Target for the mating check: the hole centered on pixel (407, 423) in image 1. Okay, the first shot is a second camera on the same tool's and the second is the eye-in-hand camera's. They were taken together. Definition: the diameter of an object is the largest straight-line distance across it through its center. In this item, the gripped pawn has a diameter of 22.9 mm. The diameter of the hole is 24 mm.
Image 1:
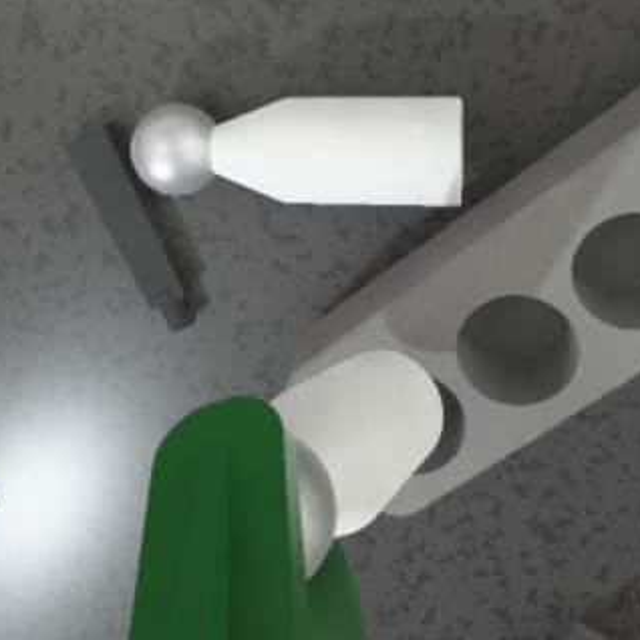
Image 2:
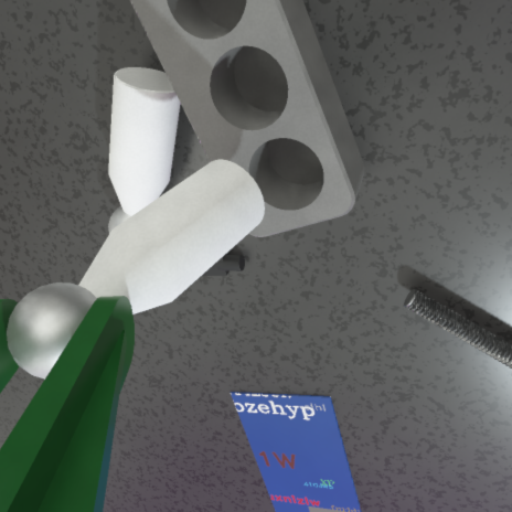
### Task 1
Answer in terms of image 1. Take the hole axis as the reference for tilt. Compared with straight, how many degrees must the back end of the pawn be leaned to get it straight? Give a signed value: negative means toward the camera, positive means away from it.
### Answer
+15°

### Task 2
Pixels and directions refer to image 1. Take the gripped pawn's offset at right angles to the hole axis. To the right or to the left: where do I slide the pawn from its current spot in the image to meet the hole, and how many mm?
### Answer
To the right, 4.9 mm

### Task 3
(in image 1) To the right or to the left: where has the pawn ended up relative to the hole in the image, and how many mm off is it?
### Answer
To the left, 4.9 mm

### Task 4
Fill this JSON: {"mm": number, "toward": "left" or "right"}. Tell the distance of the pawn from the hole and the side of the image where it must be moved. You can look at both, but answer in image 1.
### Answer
{"mm": 4.9, "toward": "right"}

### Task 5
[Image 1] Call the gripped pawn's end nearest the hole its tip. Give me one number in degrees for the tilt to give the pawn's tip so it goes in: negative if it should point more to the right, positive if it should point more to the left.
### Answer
+13°

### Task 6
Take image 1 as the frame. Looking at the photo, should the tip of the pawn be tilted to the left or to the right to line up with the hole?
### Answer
To the left.

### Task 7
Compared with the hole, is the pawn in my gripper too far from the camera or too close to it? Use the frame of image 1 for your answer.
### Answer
It's too close to the camera.

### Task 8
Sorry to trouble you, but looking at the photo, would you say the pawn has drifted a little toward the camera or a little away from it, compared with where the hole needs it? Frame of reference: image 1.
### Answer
toward

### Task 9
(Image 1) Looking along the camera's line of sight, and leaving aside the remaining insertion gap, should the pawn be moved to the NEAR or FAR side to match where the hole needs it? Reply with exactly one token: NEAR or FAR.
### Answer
FAR
